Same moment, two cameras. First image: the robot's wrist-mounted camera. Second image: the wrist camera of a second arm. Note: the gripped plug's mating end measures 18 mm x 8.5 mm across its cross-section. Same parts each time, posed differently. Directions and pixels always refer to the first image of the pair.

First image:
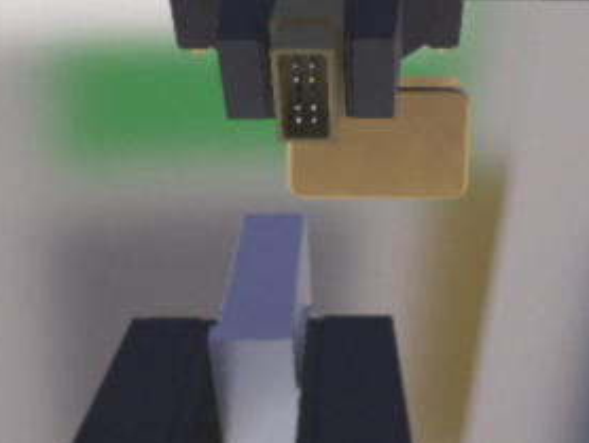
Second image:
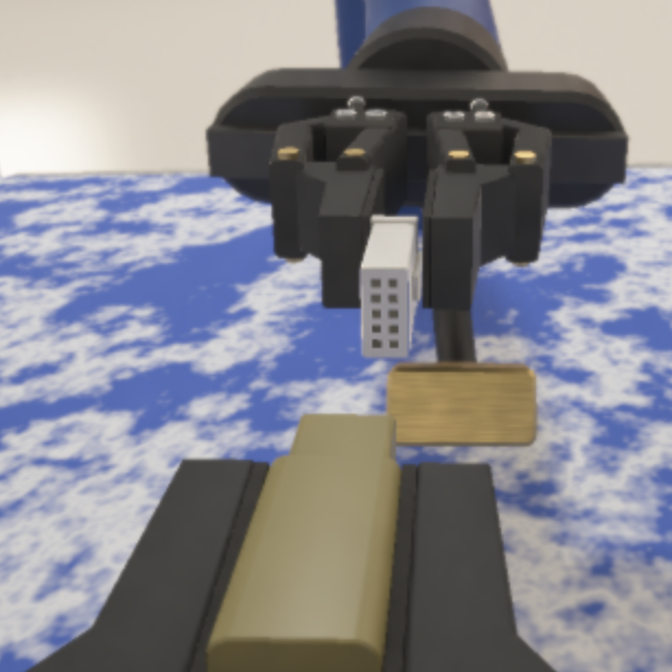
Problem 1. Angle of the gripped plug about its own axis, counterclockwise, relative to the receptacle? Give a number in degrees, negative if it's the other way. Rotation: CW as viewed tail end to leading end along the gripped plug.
0
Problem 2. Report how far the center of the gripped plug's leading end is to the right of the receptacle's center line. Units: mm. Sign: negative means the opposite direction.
0
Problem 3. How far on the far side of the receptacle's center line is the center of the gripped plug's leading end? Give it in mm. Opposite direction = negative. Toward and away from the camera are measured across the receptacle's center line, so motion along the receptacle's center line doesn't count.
0
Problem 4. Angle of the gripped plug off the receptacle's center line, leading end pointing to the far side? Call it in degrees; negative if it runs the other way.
0
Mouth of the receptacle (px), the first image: (304, 97)

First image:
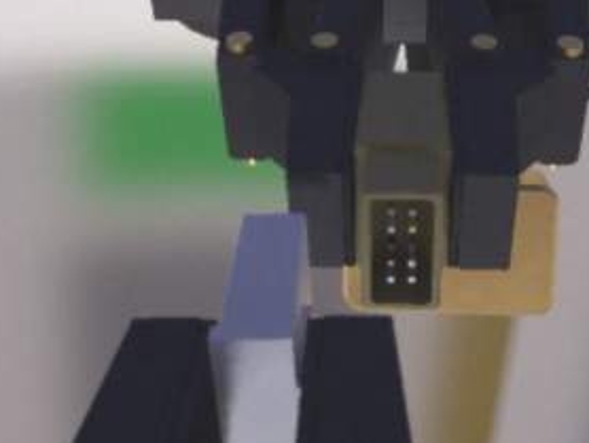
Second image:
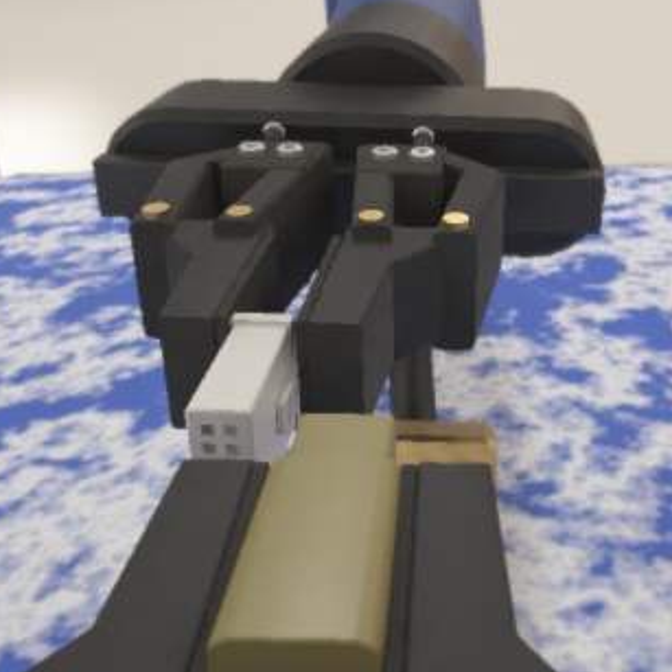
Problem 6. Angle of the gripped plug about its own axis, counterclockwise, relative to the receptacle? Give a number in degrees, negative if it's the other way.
0
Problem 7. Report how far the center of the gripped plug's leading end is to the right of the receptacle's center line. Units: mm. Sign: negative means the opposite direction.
-17
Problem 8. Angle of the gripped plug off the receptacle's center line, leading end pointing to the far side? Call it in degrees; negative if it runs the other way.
-2
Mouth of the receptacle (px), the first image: (401, 253)

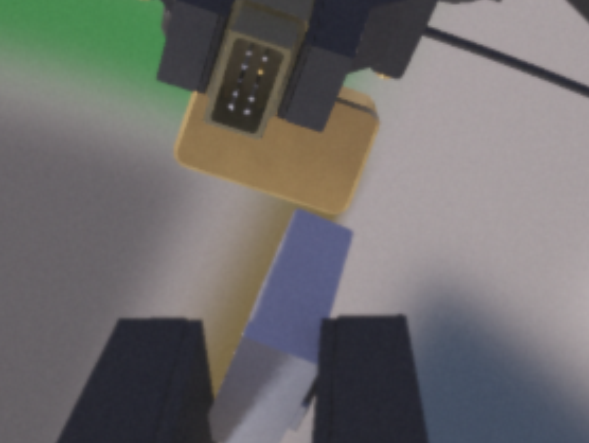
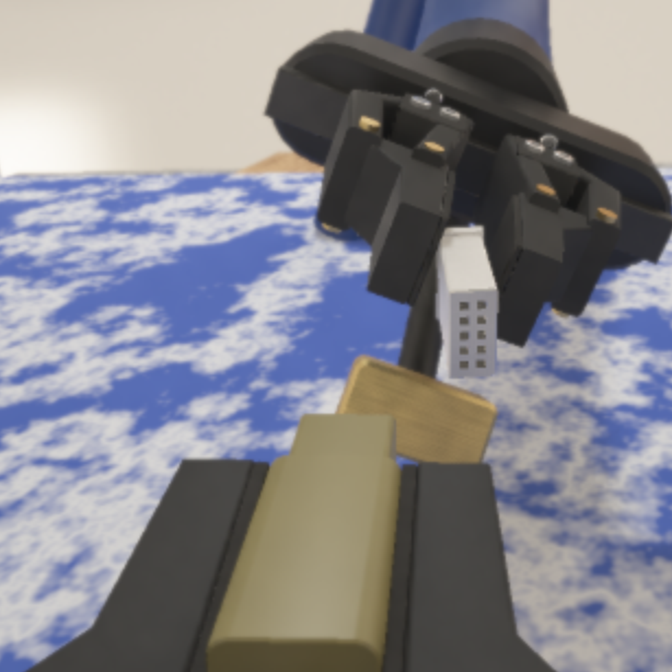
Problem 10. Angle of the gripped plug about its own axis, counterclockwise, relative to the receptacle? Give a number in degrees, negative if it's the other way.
-1
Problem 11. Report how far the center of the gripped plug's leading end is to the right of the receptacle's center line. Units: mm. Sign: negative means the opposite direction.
16
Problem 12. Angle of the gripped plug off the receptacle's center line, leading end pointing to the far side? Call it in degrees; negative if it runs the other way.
-3
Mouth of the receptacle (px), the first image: (246, 87)

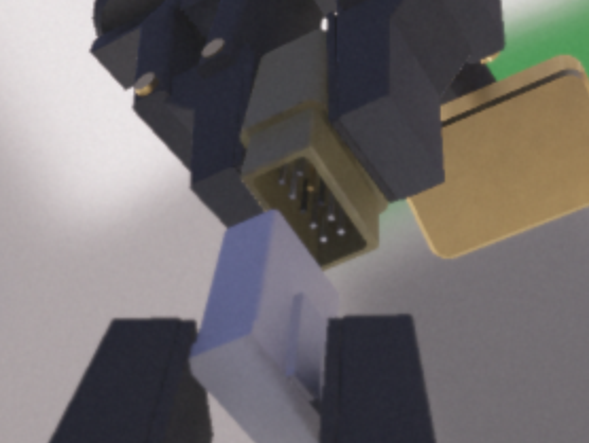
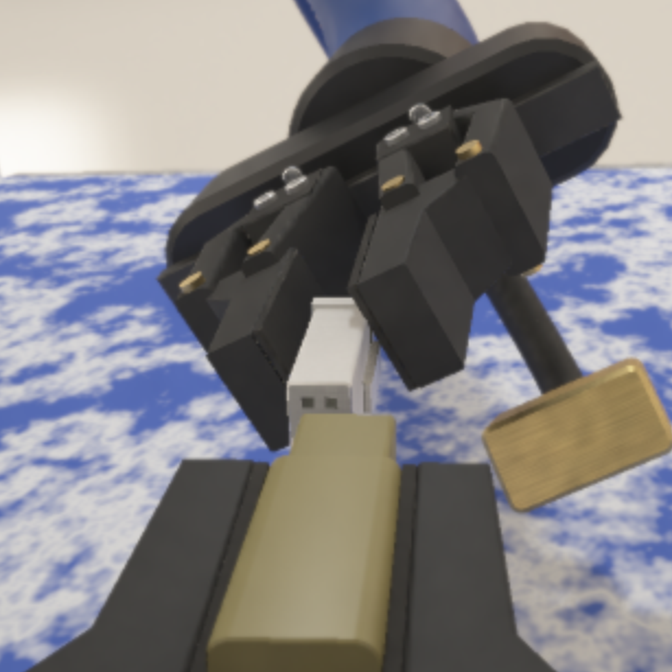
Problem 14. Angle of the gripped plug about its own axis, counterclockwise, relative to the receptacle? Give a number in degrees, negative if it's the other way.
0
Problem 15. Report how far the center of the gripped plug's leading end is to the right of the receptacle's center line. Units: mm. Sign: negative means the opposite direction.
-3
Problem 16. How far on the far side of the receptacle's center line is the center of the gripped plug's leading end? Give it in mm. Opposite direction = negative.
4
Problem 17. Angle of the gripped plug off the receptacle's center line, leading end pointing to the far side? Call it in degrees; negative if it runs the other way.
0
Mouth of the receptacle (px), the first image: (311, 214)
